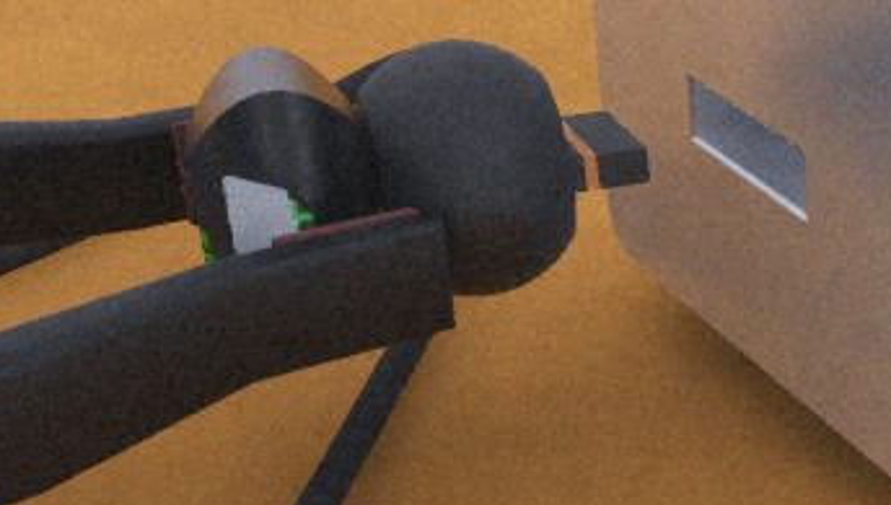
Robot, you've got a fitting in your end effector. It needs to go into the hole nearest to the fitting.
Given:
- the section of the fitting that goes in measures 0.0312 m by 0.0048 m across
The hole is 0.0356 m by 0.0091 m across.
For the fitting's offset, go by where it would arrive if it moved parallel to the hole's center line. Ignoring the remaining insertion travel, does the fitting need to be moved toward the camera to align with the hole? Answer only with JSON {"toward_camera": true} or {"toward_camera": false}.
{"toward_camera": true}

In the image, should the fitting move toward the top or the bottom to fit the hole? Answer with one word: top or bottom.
bottom

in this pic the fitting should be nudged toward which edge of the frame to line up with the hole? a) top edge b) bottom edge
b

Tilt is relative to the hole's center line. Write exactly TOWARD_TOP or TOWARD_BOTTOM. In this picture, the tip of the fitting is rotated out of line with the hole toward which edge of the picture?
TOWARD_BOTTOM

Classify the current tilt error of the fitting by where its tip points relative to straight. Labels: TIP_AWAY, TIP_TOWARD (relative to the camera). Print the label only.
TIP_TOWARD

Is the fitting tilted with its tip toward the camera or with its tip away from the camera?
It's tilted 12.4° with its tip toward the camera.

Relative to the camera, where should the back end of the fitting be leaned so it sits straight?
Toward the camera
